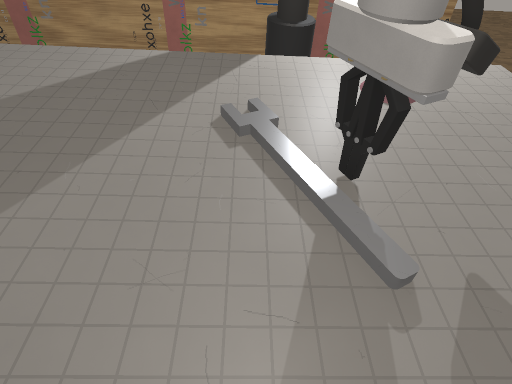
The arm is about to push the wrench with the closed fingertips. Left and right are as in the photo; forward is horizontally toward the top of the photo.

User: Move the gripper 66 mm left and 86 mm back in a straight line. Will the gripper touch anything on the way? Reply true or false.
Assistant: true
